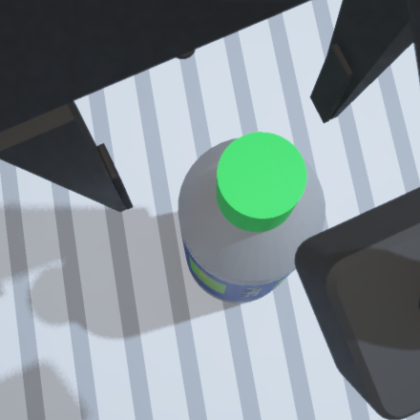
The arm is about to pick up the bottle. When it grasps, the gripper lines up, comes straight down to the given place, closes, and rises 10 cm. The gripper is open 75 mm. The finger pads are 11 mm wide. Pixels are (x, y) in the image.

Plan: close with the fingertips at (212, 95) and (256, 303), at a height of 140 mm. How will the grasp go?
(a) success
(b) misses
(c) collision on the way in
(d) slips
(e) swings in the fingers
a
